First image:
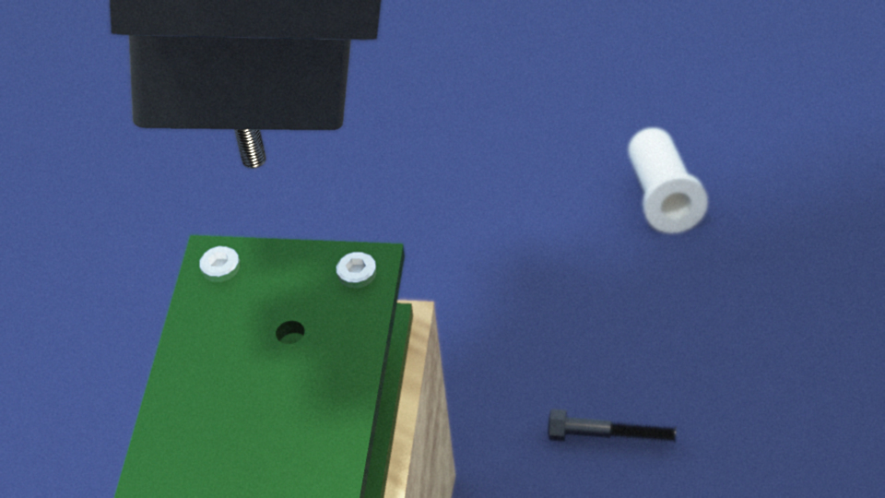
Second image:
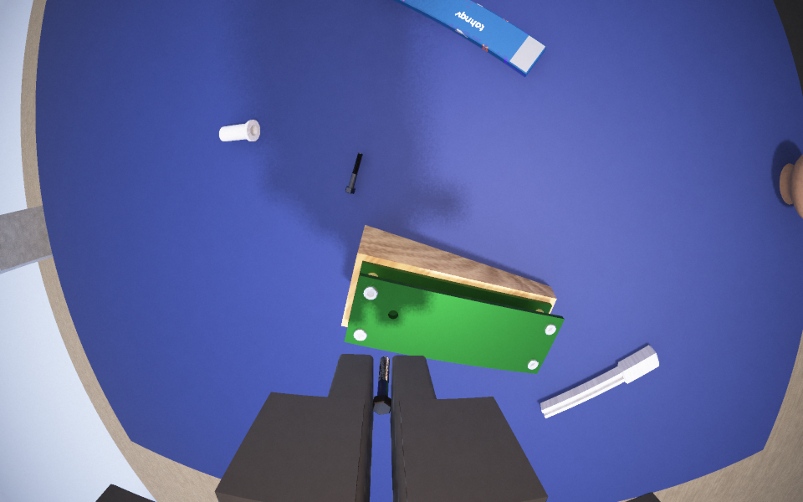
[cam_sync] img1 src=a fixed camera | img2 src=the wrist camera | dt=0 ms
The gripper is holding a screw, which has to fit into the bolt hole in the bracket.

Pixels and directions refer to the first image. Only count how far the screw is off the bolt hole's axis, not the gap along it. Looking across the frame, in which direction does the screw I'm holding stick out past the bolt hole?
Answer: To the right.
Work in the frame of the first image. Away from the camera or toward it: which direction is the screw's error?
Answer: Away from the camera.
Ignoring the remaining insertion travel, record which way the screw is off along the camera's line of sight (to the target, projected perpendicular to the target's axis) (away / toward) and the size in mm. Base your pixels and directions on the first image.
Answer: Away, 2.9 mm
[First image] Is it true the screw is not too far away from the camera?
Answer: No
